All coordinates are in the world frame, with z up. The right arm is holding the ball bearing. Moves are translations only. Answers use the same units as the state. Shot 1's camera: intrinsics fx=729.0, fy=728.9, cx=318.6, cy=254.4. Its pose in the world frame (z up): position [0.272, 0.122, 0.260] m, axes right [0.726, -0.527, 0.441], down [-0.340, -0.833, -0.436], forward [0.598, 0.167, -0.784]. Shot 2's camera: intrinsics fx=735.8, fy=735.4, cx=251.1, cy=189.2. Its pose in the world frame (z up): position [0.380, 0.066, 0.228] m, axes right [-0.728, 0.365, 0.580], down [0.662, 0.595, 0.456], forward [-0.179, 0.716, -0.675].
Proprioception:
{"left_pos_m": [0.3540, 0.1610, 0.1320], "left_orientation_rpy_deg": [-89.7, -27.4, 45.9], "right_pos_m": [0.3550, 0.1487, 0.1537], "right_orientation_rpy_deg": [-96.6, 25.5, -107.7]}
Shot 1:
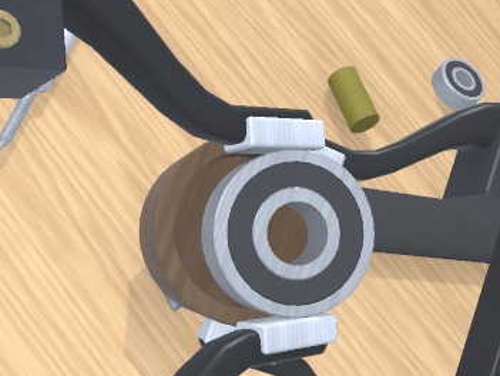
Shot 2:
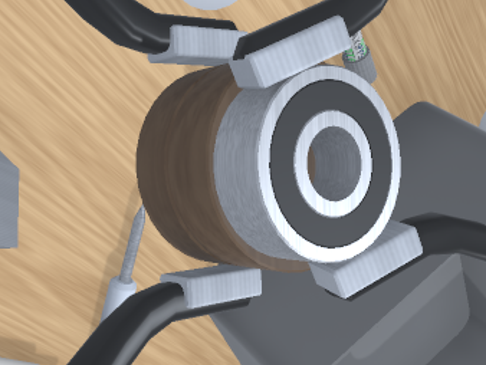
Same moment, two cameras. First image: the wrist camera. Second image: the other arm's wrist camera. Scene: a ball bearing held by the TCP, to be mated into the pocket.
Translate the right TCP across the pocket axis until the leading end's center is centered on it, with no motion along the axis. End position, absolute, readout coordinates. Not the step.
[0.3514, 0.1514, 0.1535]
